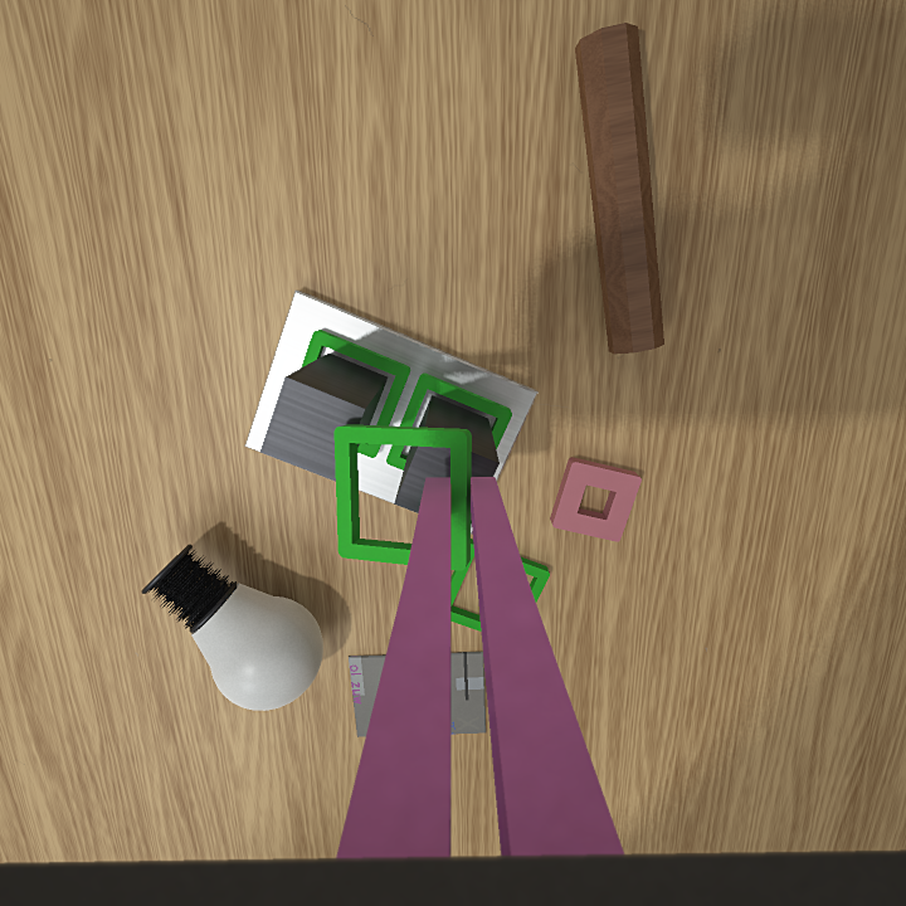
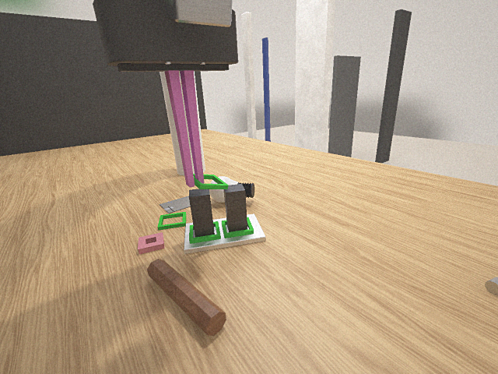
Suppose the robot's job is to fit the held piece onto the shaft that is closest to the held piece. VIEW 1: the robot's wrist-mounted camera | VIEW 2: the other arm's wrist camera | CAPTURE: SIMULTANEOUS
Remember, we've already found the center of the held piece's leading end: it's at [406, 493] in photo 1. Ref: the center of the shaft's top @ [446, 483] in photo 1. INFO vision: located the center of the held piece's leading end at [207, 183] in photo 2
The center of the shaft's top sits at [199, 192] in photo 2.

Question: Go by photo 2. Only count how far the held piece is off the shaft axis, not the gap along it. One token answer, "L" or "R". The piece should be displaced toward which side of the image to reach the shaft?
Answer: L

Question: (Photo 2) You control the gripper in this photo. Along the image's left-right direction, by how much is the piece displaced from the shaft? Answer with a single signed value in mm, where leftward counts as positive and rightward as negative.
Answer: -11 mm

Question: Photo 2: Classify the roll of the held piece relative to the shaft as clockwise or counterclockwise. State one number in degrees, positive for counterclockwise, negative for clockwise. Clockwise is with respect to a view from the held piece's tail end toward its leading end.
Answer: 24

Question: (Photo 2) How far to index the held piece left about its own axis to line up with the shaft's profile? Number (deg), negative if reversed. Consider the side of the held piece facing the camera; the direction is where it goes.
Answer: 24

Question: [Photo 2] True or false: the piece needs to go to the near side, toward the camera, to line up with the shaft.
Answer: True

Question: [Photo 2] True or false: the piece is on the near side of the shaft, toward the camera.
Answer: False

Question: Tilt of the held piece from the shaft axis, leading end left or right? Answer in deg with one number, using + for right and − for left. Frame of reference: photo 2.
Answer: -17
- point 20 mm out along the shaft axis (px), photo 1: [445, 509]
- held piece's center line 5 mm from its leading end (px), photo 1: [399, 497]
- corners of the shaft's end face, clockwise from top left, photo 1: [423, 432], [499, 463], [467, 532], [394, 504]
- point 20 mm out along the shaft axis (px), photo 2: [197, 176]
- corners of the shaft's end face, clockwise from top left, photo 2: [189, 189], [208, 187], [209, 194], [188, 197]
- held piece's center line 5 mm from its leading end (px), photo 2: [207, 179]
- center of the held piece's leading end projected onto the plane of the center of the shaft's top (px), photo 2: [207, 189]
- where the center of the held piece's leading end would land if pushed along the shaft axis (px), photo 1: [408, 483]
